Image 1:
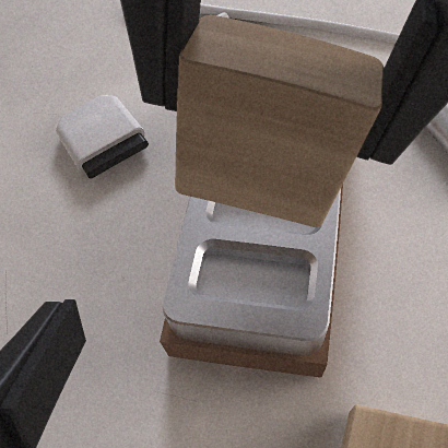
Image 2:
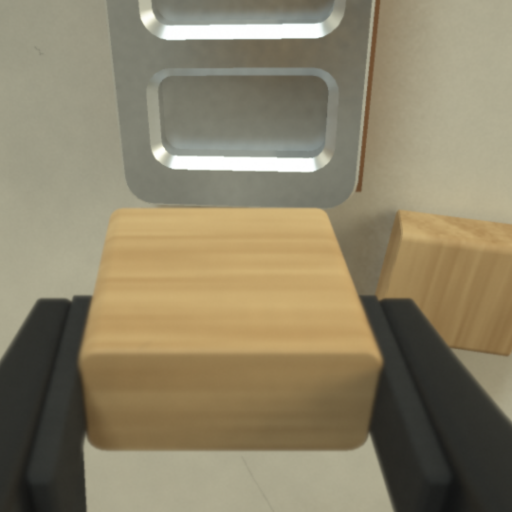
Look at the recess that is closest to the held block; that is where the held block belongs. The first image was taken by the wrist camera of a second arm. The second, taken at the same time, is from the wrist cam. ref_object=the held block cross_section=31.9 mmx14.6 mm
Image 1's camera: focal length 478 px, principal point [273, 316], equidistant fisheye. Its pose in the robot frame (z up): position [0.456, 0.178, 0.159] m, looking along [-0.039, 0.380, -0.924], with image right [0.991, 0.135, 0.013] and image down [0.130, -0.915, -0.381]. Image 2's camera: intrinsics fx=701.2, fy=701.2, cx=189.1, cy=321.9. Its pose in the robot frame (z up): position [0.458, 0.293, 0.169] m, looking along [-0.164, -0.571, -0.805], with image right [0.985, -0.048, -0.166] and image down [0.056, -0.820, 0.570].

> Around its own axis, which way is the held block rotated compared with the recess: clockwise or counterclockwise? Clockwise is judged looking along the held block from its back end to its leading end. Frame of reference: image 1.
Clockwise

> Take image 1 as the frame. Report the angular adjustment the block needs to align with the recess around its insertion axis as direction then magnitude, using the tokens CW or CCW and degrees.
CCW 3

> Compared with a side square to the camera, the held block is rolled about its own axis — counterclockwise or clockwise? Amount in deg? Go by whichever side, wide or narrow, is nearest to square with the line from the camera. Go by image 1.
Clockwise, 1°

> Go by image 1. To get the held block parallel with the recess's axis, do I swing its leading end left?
No

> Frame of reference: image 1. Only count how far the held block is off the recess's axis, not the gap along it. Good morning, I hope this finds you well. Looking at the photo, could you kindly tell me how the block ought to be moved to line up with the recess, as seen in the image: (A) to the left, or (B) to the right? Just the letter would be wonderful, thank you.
A

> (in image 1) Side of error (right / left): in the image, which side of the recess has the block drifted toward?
Right

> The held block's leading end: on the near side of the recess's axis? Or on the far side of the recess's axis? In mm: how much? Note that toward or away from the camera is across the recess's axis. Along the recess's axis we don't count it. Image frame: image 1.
Near side, 3.6 mm

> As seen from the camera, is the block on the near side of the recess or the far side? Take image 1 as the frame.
near

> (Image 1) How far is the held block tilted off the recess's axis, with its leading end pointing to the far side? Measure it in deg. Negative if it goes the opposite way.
+1

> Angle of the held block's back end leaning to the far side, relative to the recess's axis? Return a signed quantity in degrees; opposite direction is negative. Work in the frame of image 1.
-1

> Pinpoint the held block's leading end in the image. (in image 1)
[254, 184]

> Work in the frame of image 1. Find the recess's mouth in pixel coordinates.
[253, 273]

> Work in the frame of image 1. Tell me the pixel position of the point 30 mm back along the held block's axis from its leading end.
[281, 77]

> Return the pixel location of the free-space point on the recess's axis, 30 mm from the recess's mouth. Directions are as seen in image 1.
[250, 217]

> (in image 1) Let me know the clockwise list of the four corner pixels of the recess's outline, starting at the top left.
[204, 243], [312, 256], [306, 305], [193, 291]

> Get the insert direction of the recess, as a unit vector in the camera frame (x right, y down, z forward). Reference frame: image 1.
[-0.01, 0.38, 0.92]

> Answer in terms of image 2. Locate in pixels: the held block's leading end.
[218, 251]

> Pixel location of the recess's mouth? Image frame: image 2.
[240, 121]

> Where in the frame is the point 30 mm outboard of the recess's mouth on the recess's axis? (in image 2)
[221, 181]

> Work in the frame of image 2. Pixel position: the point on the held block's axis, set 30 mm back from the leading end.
[226, 376]

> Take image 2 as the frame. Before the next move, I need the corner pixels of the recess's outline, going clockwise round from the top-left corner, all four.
[154, 78], [329, 78], [324, 162], [160, 159]

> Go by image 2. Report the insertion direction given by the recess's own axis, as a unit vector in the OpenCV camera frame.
[0.17, -0.57, 0.80]

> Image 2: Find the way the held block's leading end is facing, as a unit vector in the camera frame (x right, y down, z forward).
[0.00, -0.56, 0.83]

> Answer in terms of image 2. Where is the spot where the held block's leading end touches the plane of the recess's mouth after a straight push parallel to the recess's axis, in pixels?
[249, 137]

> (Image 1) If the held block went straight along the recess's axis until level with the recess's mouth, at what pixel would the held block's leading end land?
[257, 283]

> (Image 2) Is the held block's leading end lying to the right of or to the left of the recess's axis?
Right

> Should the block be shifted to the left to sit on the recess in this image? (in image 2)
Yes
